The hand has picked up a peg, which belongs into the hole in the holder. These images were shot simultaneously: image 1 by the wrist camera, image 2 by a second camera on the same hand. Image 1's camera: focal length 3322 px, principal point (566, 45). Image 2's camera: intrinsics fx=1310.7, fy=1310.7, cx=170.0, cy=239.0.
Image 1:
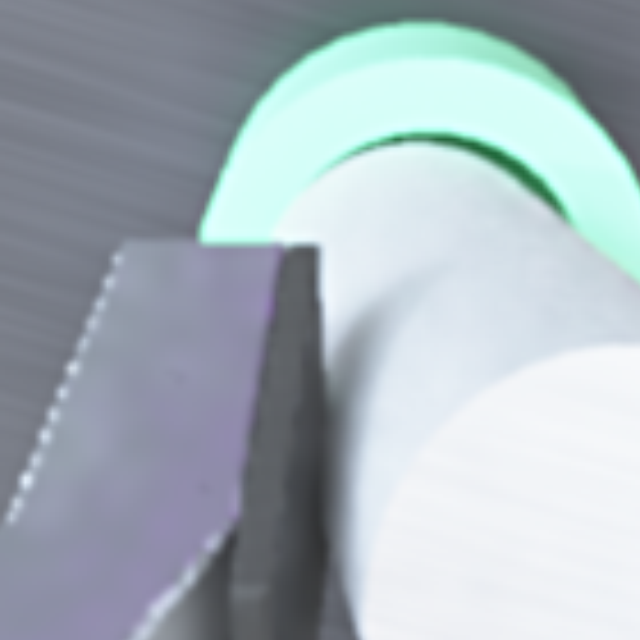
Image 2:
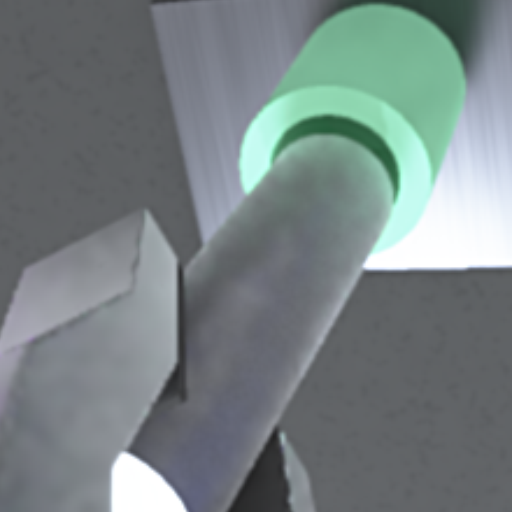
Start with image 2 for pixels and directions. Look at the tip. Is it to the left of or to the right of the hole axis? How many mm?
1.0 mm right

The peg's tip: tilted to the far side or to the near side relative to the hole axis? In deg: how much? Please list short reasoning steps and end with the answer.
If it were straight, the peg would be seen about 30° from end-on
It's seen about 28° from end-on
Its back end leans 30 - 28 = 2° to the near side, so its tip points to the far side
So: 2° to the far side

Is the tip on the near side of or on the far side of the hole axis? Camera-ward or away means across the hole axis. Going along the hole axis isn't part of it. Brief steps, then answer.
Tip at (329, 195), hole at (333, 175)
Gap along the axis ≈ 6.0 mm
Pushed straight in, it lands at (336, 181)
Its miss has a component of 3.9 px to the far side
Scale that way ≈ 4.53 px/mm
Offset = 3.9 / 4.53 = 0.9 mm
So: far side

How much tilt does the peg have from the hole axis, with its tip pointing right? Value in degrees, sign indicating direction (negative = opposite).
4
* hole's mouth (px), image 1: (429, 289)
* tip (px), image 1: (413, 300)
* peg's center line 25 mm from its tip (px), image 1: (446, 347)
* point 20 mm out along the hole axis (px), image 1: (433, 326)
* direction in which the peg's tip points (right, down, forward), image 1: [-0.14, -0.06, 0.99]
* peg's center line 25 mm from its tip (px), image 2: (291, 250)
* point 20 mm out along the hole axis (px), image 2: (309, 224)
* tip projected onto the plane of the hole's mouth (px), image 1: (412, 289)

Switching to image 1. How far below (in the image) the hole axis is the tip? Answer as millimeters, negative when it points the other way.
0.0
